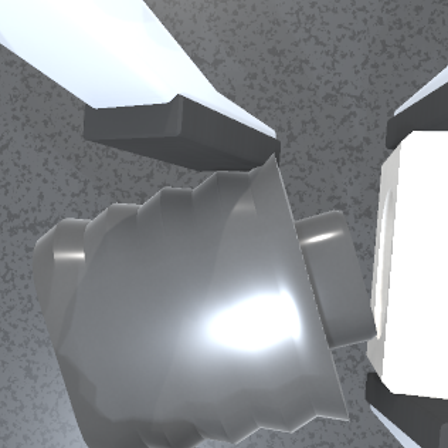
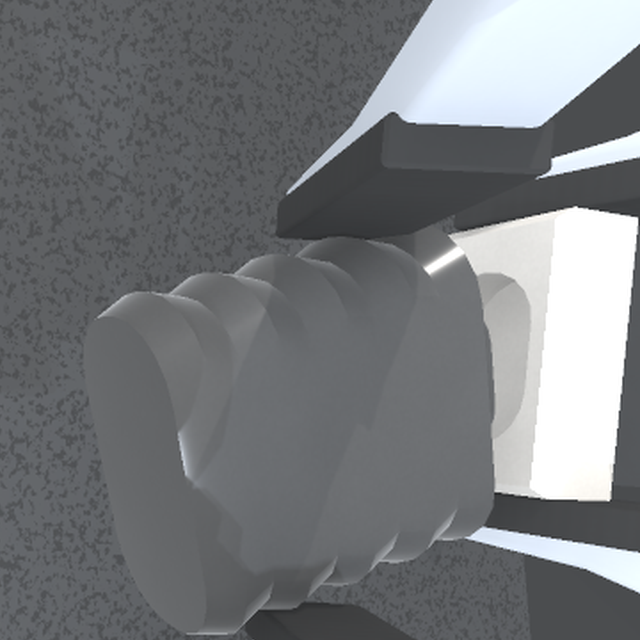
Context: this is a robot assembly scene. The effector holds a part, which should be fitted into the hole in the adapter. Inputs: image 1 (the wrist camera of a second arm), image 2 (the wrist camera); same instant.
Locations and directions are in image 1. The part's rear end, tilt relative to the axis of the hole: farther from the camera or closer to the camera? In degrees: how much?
1° farther

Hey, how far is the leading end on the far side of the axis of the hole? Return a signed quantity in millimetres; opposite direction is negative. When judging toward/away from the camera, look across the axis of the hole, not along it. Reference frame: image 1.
0

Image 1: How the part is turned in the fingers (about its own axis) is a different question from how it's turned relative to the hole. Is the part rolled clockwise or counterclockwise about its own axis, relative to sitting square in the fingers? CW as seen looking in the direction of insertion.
clockwise

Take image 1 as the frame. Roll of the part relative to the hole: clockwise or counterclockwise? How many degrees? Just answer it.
7° clockwise

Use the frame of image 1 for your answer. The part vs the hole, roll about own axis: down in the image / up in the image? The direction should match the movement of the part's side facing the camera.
down

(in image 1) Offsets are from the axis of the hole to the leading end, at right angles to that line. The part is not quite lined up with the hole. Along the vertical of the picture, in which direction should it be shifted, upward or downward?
Upward

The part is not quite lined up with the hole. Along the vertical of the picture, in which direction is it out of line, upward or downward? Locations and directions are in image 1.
Downward
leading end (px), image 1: (359,273)
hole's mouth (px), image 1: (383,263)
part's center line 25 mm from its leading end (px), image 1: (242,303)
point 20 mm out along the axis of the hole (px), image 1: (284,256)
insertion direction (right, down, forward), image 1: [0.97, 0.07, -0.24]
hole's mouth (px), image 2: (476,359)
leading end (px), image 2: (453,370)
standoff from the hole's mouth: 5 mm
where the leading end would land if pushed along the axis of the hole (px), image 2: (473,372)
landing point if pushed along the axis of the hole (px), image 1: (382,274)
